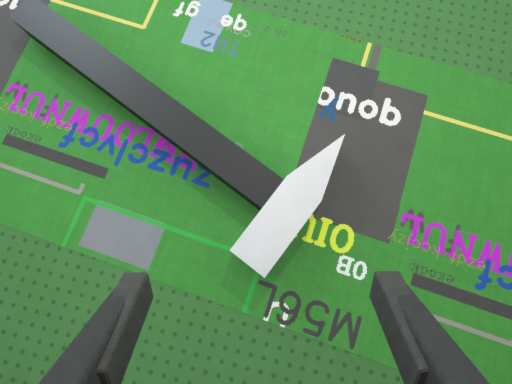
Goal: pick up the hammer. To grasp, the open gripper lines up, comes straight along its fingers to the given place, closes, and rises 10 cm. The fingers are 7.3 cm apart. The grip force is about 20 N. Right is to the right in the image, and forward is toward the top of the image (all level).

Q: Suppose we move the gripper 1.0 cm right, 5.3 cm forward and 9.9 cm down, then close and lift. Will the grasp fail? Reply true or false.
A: true

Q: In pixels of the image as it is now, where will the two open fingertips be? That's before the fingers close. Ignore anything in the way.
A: [220, 189] and [330, 188]

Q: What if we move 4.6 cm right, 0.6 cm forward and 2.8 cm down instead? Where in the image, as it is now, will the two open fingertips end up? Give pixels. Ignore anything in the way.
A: [284, 265] and [459, 264]

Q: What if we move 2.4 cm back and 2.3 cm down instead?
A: [167, 344] and [355, 344]

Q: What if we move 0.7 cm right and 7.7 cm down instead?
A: [208, 272] and [336, 272]

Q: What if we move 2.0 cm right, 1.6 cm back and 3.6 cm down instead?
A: [221, 315] and [390, 315]

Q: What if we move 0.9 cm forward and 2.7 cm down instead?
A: [174, 256] and [347, 255]

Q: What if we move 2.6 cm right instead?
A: [230, 285] and [451, 284]

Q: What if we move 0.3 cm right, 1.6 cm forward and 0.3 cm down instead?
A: [165, 238] and [374, 236]
